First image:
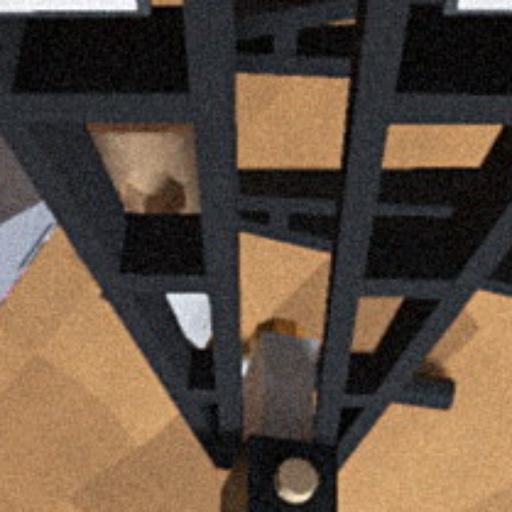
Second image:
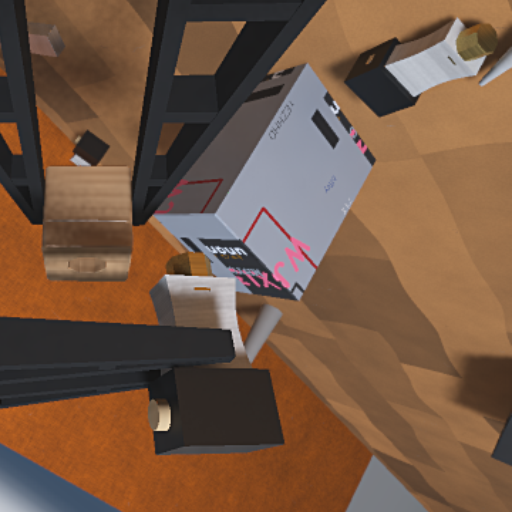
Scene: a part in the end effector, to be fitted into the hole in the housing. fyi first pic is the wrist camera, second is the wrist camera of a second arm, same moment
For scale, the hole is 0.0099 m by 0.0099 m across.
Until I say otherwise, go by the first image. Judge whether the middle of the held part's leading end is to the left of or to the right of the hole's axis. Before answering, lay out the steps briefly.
Tip at (278, 333), hole at (152, 196)
Gap along the axis ≈ 7.5 mm
Pushed straight in, it lands at (280, 299)
Its miss has a component of 135.1 px to the right
Scale that way ≈ 6.09 px/mm
Offset = 135.1 / 6.09 = 22.2 mm
Final answer: right

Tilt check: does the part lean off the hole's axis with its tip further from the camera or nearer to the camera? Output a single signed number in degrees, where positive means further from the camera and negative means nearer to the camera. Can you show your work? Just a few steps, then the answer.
If it were straight, the part would be seen about 50° from end-on
It's seen about 54° from end-on
Its tail end leans 54 - 50 = 4° further from the camera, so its tip points nearer to the camera
Final answer: -4

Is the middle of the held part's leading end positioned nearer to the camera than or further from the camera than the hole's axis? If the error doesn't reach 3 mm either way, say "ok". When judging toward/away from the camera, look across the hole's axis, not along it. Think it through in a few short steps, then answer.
The first image: tip at (278, 333), hole at (152, 196)
The second image: tip at (187, 260), hole at (87, 265)
Let g be the gap along the axis, d the offset away from the first image's camera, and s the offset to the right in the first image
s ≈ 22.2 mm
In the first image it looks 18.1 mm out along the axis: 0.68 g + 0.73 d - 0.08 s = 18.1
In the second image it looks 22.1 mm across the axis (right is positive): 1.0 d + 0.09 s = 22.1
Solving: g = 7.6 mm, d = 20.1 mm
Final answer: further

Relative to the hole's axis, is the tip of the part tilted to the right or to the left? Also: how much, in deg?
left, 2°
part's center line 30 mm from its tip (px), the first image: (275, 491)
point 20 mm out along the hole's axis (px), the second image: (85, 339)
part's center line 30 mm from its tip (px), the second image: (209, 397)
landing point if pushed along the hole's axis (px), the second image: (185, 230)

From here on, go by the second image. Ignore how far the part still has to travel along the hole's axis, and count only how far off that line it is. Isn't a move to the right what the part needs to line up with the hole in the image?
No

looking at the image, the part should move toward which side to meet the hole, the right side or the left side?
the left side
